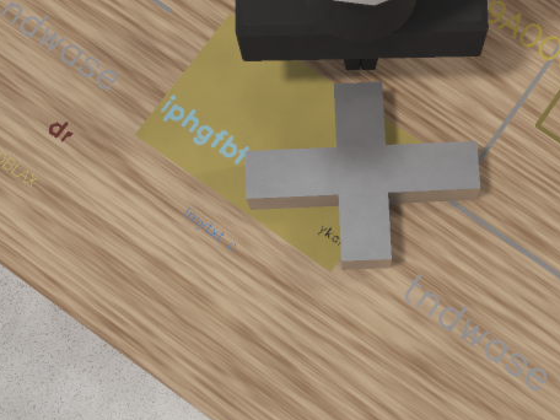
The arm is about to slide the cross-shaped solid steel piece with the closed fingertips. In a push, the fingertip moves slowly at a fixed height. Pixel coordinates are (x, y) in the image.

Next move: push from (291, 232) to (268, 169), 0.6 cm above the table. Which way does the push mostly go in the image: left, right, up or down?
up

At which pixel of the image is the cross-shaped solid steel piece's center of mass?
(362, 175)

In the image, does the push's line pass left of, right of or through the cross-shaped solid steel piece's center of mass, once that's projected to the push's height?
Left of it

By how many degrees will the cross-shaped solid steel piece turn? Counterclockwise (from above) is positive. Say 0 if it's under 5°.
-23
